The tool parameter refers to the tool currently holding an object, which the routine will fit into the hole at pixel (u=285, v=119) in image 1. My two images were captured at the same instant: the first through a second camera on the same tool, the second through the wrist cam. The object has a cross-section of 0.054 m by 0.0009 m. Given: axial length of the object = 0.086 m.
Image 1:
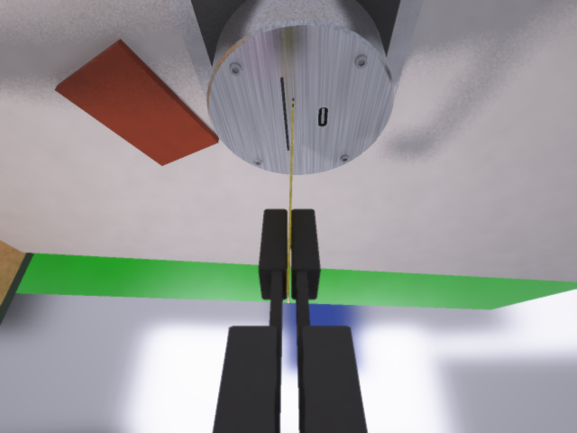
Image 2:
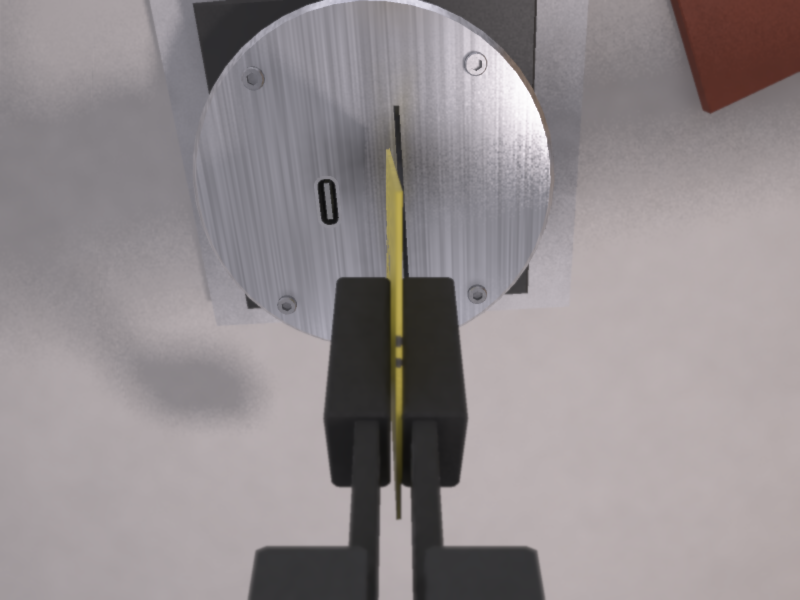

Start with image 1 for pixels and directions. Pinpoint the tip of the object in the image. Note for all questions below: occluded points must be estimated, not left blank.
(292, 134)
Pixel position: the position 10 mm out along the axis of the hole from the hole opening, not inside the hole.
(285, 131)
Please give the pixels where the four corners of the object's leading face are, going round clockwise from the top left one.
(292, 99), (294, 100), (292, 160), (291, 160)
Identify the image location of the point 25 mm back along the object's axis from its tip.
(291, 175)
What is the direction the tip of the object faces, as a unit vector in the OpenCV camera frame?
[0.03, -0.94, 0.35]
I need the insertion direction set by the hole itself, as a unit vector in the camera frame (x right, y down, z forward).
[0.00, -0.87, 0.49]
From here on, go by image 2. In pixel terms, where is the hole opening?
(401, 197)
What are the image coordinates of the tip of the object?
(388, 246)
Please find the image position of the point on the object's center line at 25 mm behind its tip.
(390, 268)
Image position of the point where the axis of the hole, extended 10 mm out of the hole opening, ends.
(402, 208)
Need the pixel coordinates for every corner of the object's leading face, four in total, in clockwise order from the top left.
(385, 153), (389, 153), (389, 331), (386, 332)
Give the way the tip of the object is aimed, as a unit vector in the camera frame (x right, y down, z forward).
[-0.03, -0.29, 0.96]
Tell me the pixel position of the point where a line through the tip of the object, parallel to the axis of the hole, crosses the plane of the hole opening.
(388, 221)
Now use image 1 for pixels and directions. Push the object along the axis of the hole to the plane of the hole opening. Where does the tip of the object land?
(292, 108)
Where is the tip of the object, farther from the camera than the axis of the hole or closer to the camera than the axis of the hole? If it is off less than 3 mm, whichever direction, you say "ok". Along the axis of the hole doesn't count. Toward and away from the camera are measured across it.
Closer
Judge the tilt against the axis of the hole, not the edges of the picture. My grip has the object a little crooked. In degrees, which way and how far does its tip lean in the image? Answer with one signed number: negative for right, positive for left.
-2°
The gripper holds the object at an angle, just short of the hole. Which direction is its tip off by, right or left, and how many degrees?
Right, 2 degrees
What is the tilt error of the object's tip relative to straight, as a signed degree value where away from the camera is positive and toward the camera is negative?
-9°
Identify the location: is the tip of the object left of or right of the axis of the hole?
Right
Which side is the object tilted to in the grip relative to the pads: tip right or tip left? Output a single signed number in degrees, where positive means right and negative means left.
2
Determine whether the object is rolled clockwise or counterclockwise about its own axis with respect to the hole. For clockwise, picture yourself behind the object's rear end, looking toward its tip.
Clockwise
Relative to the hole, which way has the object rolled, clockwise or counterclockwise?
Clockwise
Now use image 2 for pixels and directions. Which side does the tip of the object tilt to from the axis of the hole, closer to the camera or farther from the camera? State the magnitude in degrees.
9 degrees farther
